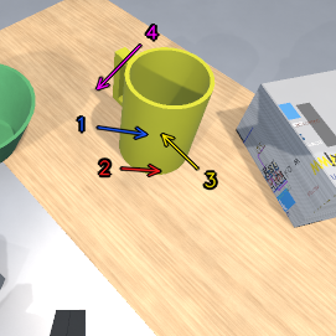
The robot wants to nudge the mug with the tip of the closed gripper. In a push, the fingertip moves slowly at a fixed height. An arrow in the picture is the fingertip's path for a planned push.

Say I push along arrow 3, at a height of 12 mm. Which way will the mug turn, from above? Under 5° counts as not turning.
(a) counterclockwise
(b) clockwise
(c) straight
a
